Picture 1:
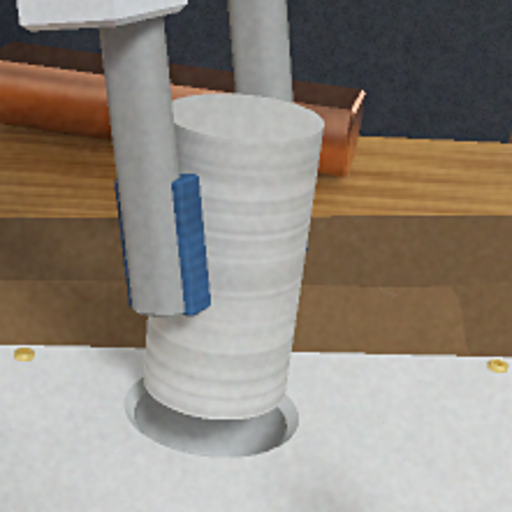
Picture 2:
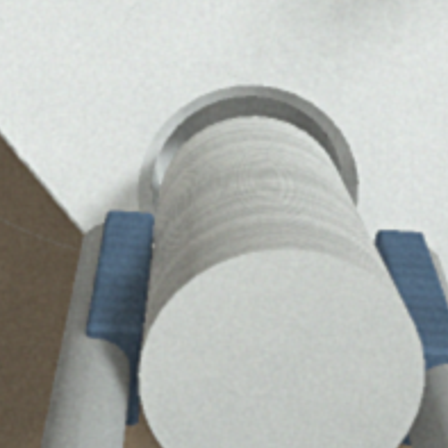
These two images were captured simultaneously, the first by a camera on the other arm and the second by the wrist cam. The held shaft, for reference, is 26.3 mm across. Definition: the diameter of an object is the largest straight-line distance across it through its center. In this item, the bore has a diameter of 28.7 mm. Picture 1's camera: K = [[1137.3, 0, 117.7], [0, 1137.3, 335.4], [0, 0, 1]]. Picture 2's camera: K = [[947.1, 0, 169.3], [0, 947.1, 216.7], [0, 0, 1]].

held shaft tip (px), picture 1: (214, 382)
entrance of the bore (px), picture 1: (211, 408)
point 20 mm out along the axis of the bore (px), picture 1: (221, 312)
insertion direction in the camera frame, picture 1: [-0.06, 0.88, 0.46]
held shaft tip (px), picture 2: (250, 206)
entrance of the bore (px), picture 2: (247, 194)
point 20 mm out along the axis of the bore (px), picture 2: (256, 242)
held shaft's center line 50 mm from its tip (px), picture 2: (280, 380)
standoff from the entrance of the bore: 5.7 mm
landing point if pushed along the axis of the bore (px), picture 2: (247, 194)
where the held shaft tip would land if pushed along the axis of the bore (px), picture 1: (211, 408)
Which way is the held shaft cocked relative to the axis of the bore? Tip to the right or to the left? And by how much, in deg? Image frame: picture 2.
0°
